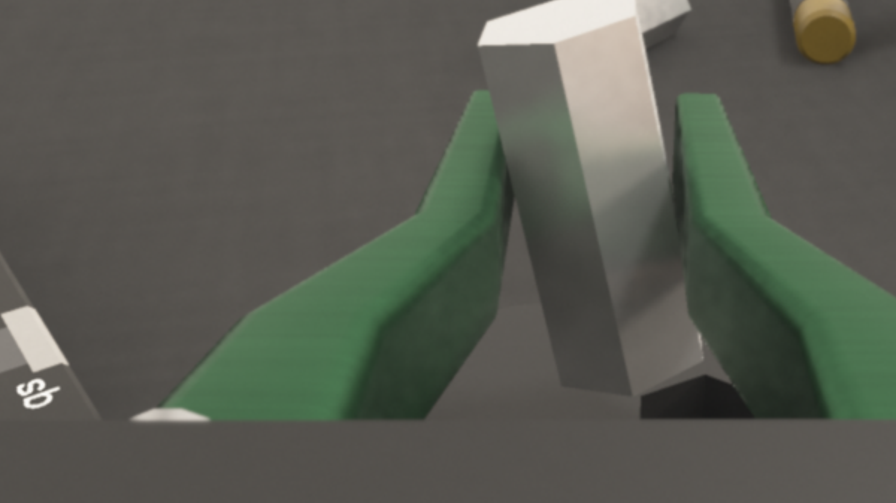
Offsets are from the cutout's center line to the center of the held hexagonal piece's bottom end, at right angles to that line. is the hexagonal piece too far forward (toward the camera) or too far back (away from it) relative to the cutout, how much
too far forward, 2.0 mm

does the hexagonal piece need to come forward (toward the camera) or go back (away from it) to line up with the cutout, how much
back, 2.0 mm

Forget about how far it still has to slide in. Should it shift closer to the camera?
No

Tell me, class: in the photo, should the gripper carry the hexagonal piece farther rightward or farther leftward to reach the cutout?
It should carry it farther rightward.

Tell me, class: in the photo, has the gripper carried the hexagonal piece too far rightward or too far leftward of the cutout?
It has carried it too far leftward.

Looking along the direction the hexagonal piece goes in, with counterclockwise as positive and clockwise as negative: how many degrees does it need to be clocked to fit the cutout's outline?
-2.4°

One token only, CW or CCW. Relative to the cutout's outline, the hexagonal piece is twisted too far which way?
CCW

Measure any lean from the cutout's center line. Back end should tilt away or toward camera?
toward

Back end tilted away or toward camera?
away

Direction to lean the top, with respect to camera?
Toward the camera.

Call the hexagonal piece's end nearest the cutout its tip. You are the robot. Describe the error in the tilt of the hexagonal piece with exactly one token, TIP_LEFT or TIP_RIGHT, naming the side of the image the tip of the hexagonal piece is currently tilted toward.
TIP_RIGHT

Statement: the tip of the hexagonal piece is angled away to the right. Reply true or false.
true

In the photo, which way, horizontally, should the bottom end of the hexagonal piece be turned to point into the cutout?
Left
